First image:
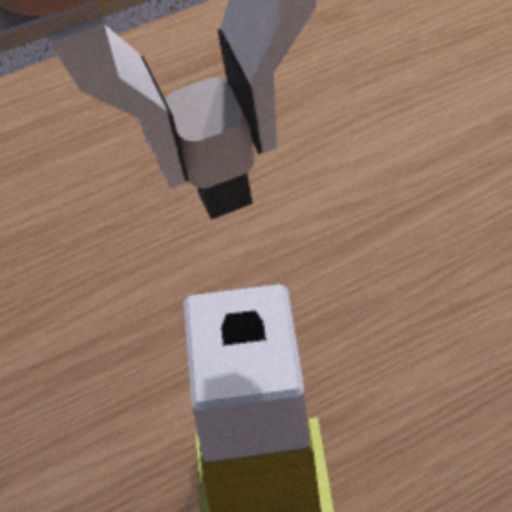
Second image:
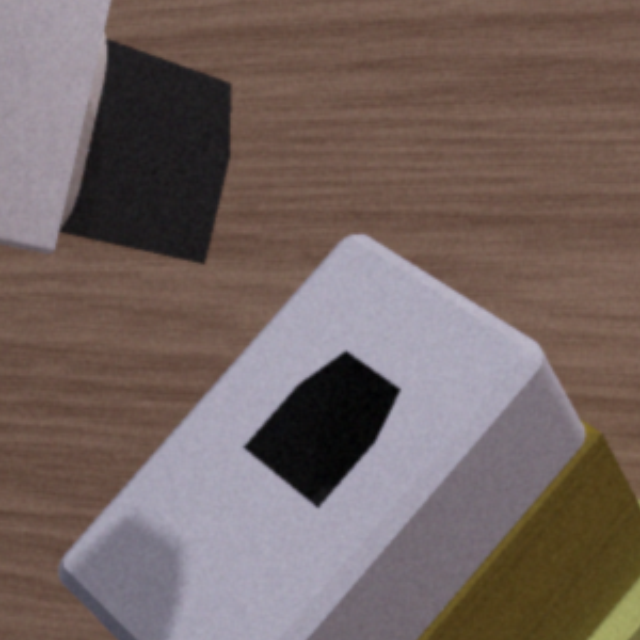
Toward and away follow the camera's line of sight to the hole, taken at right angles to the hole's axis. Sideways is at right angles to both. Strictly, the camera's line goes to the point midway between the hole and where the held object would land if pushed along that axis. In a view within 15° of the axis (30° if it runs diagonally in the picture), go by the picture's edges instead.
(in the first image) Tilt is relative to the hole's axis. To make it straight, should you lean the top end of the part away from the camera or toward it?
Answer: away
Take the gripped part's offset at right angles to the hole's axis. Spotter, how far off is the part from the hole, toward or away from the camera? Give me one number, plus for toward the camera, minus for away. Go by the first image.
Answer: -4.6 mm
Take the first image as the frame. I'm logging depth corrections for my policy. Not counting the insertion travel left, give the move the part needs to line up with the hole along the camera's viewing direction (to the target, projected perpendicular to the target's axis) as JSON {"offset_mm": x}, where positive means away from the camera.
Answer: {"offset_mm": -4.6}
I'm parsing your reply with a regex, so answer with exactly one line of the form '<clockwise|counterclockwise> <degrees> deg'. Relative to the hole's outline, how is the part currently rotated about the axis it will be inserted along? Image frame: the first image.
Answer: counterclockwise 16 deg
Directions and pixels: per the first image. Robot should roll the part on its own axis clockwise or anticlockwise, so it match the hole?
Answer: clockwise
